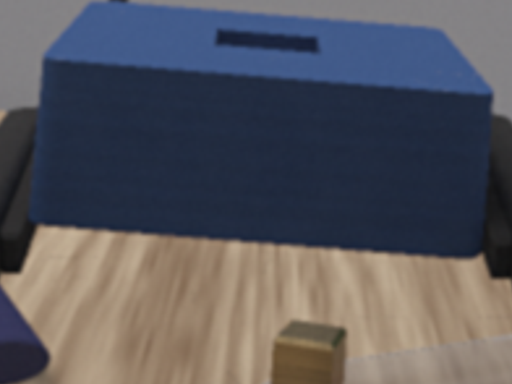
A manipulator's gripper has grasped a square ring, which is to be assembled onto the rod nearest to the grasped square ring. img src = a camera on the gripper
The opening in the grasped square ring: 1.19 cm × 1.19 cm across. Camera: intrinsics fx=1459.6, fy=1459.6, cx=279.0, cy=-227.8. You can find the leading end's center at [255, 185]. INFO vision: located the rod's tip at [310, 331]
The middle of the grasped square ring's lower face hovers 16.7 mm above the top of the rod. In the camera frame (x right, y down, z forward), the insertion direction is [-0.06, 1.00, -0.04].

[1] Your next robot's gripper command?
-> Roll the square ring 16 deg clockwise, as seen from its top. Shift the square ring 7 mm right and 2 mm away from the camera. Then guide it straight on.

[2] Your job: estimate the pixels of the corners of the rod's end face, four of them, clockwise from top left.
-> [291, 319], [342, 327], [330, 344], [278, 335]

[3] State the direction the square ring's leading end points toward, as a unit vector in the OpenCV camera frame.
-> [-0.08, 1.00, -0.03]

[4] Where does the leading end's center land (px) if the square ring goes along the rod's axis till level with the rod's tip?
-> [246, 333]
